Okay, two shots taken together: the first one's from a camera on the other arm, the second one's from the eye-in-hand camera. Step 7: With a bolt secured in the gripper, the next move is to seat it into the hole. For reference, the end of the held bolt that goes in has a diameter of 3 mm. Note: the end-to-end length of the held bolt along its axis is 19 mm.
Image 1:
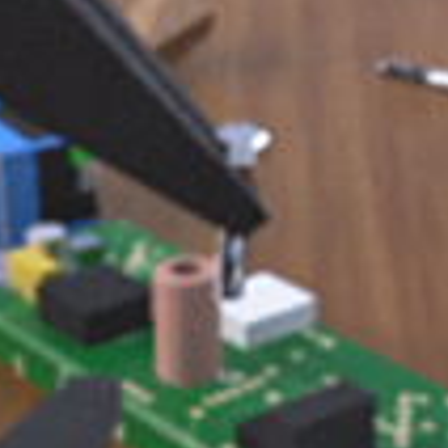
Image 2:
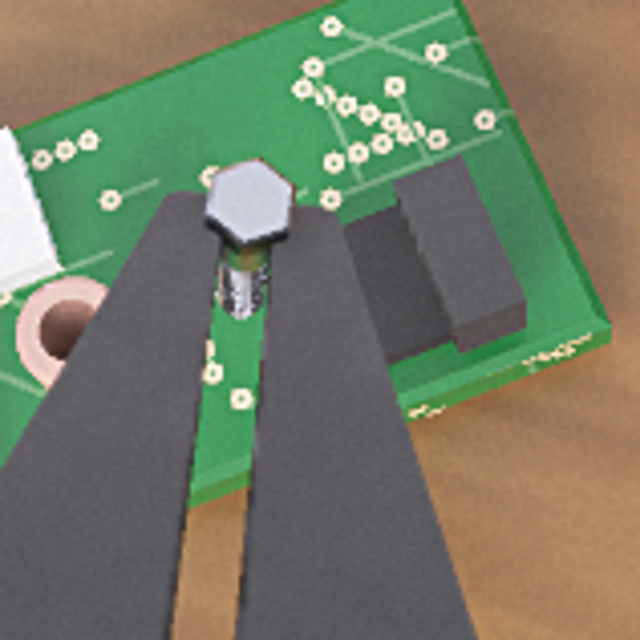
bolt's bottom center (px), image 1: (230, 295)
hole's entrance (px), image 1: (186, 268)
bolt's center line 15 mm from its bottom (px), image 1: (238, 167)
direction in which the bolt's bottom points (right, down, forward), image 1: [-0.09, 0.83, 0.55]
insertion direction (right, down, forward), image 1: [-0.02, 0.90, 0.44]
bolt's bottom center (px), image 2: (240, 296)
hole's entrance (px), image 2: (70, 330)
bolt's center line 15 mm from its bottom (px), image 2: (249, 221)
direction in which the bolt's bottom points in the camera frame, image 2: [0.02, 0.37, 0.93]
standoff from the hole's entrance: 2 mm
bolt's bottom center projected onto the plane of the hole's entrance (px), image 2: (243, 302)
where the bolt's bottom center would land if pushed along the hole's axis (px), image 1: (230, 308)
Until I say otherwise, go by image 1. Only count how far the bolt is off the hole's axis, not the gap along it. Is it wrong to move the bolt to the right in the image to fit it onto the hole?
Yes
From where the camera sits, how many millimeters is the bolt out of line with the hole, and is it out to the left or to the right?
5 mm, to the right
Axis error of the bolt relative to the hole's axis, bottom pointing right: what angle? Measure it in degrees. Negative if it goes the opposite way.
-3.6
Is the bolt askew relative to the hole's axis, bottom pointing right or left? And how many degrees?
left, 3.6°
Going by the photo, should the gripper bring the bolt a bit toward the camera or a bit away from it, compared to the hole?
A bit away from the camera, 10 mm.
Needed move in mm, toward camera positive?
-10 mm
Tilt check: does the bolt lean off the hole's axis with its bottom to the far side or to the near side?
far side
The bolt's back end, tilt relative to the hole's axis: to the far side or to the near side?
near side
